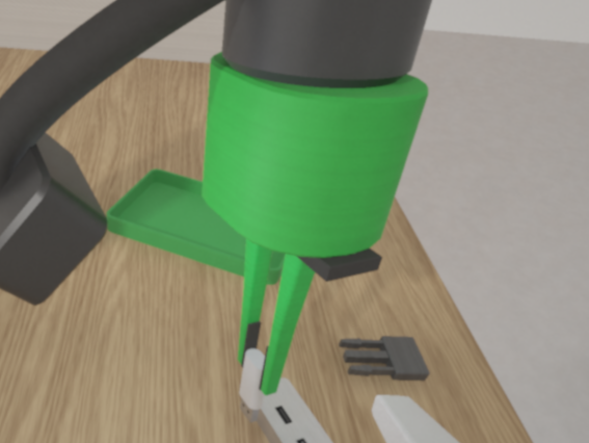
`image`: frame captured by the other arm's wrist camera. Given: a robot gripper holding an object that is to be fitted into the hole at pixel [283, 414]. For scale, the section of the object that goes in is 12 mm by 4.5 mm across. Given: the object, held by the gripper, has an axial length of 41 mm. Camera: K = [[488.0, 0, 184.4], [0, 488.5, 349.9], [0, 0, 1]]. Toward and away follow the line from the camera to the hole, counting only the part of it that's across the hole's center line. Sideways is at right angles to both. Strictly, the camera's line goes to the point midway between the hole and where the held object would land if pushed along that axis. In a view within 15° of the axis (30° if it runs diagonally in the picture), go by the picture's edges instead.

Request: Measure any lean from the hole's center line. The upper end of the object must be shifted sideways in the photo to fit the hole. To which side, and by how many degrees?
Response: Right, 5°
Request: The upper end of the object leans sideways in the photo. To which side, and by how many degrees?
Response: Left, 5°
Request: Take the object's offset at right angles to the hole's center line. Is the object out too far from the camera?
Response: No
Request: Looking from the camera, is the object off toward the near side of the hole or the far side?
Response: Near side
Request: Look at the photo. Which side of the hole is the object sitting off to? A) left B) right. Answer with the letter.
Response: A
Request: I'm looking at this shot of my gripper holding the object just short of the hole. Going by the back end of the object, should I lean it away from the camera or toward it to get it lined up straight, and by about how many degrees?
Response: Toward the camera, 6°
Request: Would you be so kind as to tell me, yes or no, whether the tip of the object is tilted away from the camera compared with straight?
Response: No
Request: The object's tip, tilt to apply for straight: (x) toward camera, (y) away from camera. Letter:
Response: y
